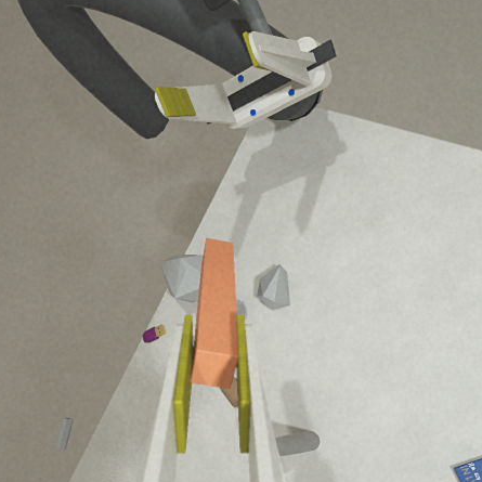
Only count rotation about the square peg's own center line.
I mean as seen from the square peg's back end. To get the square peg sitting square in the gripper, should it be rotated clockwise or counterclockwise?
counterclockwise
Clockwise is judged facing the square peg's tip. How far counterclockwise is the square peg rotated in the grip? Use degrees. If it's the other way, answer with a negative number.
11
